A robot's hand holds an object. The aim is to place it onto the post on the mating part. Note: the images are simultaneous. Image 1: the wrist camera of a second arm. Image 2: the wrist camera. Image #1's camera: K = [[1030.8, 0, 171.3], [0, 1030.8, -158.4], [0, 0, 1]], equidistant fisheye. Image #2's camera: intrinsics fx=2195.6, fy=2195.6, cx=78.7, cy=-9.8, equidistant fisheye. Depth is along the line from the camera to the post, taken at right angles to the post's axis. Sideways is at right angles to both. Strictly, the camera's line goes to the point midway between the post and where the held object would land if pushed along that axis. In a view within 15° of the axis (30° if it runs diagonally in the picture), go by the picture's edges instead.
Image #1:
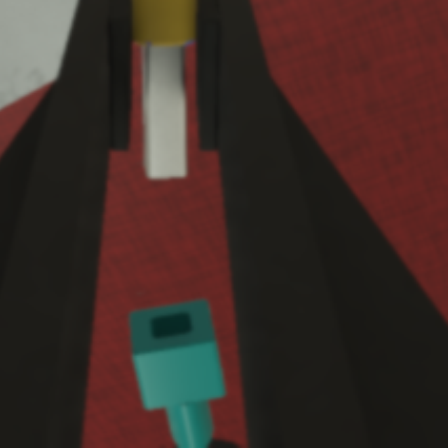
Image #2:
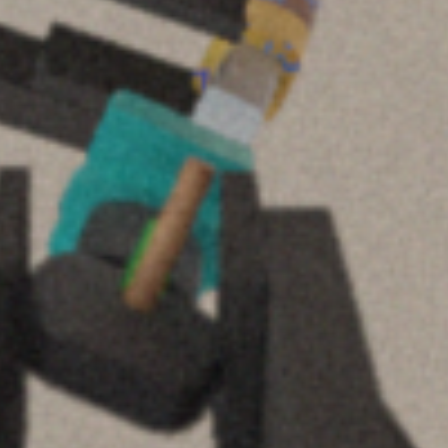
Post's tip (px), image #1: (165, 169)
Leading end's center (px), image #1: (170, 325)
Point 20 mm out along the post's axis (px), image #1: (167, 284)
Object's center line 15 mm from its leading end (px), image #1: (185, 397)
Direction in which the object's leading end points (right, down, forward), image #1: [-0.16, -0.98, -0.11]
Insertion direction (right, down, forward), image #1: [-0.01, -1.00, -0.06]
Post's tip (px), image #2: (224, 126)
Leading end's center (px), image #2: (156, 188)
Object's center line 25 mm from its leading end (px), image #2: (142, 247)
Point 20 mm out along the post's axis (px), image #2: (198, 187)
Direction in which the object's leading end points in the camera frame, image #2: [0.08, -0.08, 0.99]
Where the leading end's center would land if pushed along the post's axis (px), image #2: (194, 109)
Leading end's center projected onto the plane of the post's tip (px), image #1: (168, 177)

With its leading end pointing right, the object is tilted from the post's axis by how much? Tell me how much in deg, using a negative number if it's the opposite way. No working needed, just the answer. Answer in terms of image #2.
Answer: -2.5

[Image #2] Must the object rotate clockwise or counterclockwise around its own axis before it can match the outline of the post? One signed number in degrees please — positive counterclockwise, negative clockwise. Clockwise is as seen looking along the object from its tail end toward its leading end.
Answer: -2.0

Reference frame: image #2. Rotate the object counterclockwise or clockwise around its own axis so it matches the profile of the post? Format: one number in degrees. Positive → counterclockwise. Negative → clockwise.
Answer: -2.0

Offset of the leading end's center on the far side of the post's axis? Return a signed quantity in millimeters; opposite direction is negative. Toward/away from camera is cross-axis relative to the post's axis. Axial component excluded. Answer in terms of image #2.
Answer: -0.3

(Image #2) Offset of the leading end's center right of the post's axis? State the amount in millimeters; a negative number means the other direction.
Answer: -3.2

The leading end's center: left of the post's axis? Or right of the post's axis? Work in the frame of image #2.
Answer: Left

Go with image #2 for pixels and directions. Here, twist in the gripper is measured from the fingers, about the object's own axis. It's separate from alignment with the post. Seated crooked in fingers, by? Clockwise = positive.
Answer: +23.0°

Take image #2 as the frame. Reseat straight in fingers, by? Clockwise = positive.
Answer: -23.0°

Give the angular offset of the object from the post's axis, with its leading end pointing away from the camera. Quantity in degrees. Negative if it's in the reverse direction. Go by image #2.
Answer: 8.8

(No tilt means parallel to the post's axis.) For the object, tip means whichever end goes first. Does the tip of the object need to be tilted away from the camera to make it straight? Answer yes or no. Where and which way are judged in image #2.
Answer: no
